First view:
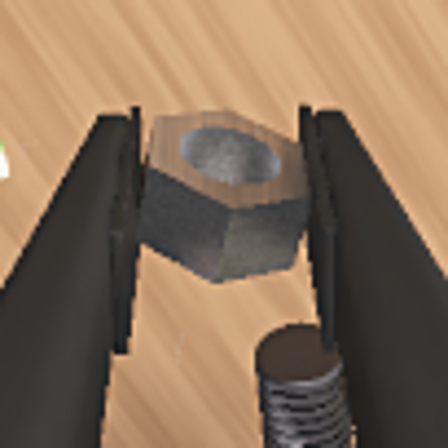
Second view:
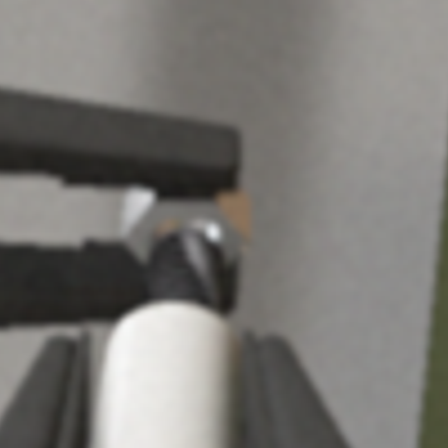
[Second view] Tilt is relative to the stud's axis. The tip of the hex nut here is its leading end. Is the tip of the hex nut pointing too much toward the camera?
No

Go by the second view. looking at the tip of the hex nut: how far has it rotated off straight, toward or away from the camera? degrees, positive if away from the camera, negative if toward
+17.6°

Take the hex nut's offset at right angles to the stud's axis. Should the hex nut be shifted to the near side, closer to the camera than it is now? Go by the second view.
Yes

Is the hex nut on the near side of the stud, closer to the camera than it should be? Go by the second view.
No
